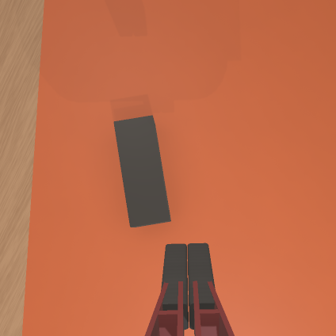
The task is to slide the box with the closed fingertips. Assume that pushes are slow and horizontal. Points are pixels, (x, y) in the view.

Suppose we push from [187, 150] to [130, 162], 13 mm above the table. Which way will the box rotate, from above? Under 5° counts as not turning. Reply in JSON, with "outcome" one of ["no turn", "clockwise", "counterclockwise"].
{"outcome": "counterclockwise"}
